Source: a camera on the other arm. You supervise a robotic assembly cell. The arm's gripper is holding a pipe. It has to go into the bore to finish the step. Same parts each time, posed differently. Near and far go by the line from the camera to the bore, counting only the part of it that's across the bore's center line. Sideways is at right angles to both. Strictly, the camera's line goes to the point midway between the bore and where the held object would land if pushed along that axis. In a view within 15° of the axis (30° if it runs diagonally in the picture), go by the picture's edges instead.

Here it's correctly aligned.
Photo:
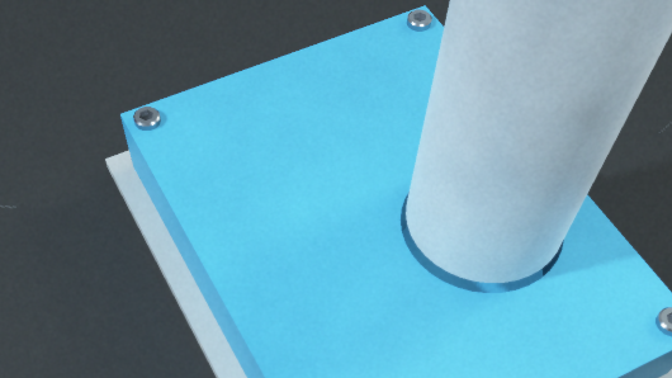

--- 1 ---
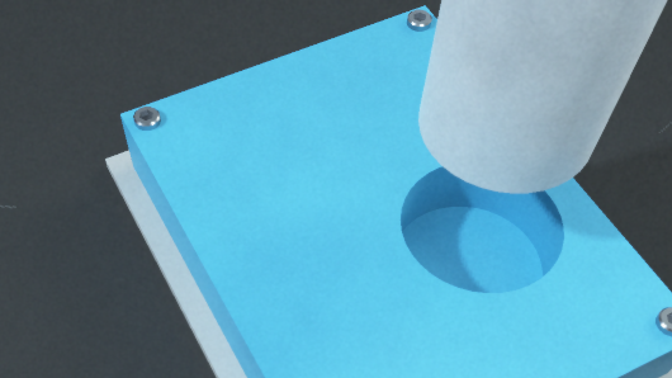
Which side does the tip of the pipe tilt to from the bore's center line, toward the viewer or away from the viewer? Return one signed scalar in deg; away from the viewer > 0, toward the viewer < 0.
-0.2

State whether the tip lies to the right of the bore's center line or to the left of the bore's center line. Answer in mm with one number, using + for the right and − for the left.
-2.2

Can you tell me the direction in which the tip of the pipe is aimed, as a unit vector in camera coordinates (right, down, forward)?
[-0.01, 0.46, 0.89]

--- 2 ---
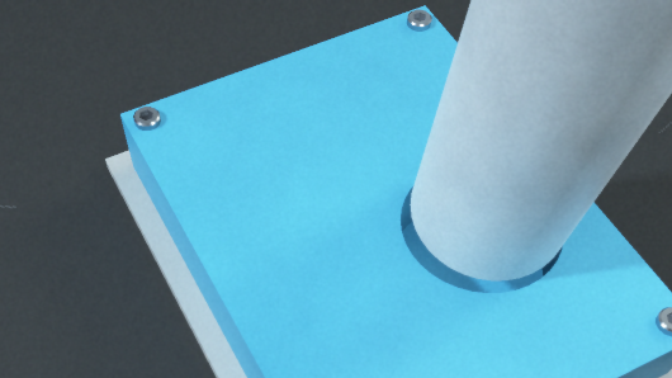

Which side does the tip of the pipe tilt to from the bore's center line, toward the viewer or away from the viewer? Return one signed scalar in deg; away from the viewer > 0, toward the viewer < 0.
6.0

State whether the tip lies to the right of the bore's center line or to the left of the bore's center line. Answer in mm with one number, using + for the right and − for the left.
0.5

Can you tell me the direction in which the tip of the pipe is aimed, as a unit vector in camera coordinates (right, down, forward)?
[-0.03, 0.35, 0.94]

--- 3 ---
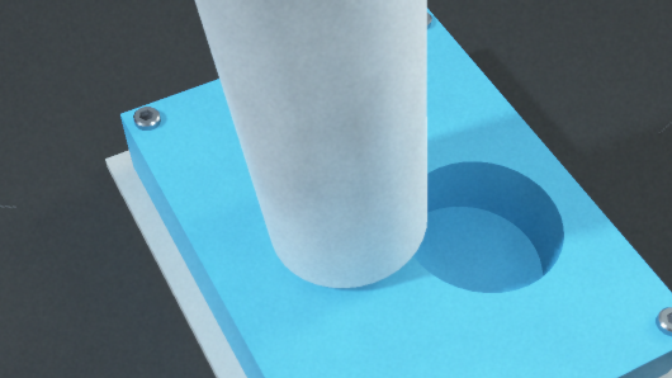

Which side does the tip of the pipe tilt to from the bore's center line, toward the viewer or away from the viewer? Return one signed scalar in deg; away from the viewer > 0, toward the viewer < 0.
4.1

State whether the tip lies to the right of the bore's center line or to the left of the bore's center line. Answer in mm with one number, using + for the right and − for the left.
-31.4

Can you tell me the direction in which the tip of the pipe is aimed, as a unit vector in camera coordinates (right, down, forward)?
[0.16, 0.43, 0.89]

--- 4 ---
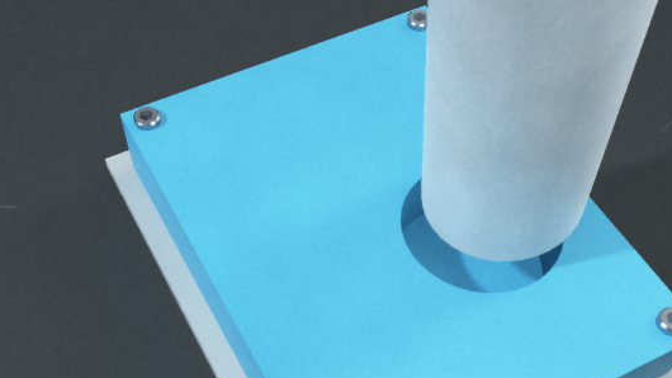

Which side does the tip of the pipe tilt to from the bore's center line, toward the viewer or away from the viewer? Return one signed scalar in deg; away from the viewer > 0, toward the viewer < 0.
5.7

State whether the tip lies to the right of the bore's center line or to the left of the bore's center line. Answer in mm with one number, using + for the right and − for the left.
1.9

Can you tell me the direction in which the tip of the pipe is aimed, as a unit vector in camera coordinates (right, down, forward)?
[0.13, 0.41, 0.90]

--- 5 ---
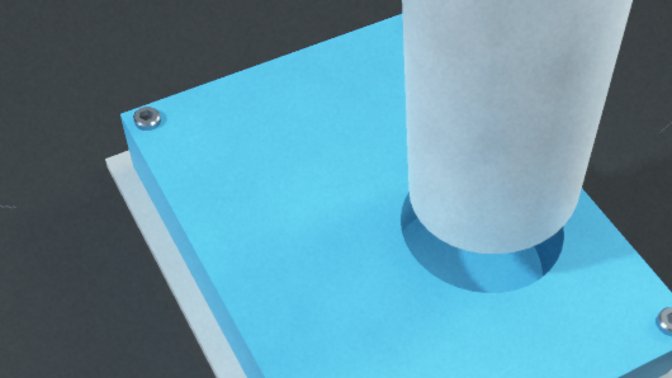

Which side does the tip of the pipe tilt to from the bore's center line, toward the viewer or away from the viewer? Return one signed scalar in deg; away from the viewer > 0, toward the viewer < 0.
4.6

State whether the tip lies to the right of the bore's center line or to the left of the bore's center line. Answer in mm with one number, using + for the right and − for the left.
-0.7

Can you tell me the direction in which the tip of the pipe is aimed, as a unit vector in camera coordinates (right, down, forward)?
[0.16, 0.43, 0.89]
